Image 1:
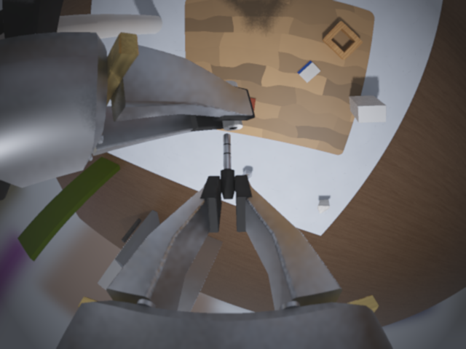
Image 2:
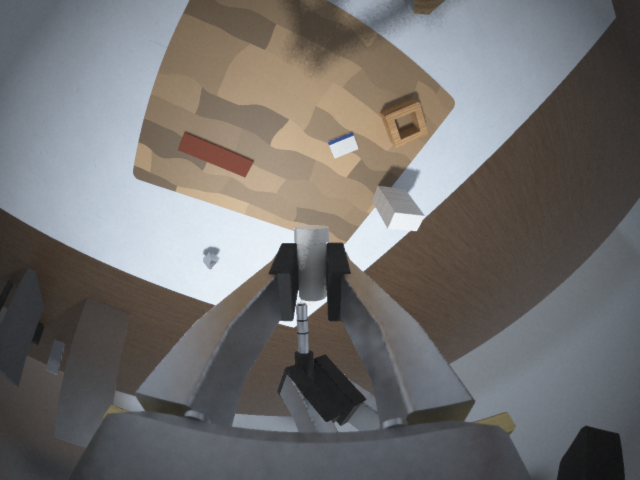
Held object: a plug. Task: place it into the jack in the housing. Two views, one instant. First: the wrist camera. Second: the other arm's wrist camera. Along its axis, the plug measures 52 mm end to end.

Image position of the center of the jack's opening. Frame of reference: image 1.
(233, 128)
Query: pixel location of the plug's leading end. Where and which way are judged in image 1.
(226, 134)
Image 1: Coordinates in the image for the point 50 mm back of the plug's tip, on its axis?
(228, 196)
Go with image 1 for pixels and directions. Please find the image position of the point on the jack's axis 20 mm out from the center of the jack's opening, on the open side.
(237, 152)
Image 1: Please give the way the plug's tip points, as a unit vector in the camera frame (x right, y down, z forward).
[-0.03, -0.99, 0.17]
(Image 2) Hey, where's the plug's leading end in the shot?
(301, 303)
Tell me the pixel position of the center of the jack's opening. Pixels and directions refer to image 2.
(312, 296)
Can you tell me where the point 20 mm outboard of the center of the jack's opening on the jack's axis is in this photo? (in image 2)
(313, 327)
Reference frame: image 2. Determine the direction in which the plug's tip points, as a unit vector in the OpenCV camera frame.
[-0.03, -1.00, 0.02]
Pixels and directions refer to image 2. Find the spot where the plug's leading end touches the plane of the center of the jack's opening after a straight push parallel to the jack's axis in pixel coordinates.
(301, 297)
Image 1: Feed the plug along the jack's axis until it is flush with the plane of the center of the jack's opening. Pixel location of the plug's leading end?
(226, 130)
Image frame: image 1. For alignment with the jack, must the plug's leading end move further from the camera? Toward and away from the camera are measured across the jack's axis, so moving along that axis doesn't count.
no
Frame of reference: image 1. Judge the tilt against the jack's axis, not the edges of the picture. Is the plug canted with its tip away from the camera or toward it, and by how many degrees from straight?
Tip away from the camera, 10°
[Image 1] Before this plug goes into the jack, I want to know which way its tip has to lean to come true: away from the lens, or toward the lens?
Toward the lens
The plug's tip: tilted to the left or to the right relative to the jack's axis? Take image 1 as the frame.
right
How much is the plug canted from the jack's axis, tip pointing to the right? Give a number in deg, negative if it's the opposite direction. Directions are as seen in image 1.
7
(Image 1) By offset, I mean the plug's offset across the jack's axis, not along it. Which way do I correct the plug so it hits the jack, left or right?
right
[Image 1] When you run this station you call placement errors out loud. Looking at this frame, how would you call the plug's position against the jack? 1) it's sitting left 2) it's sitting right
1
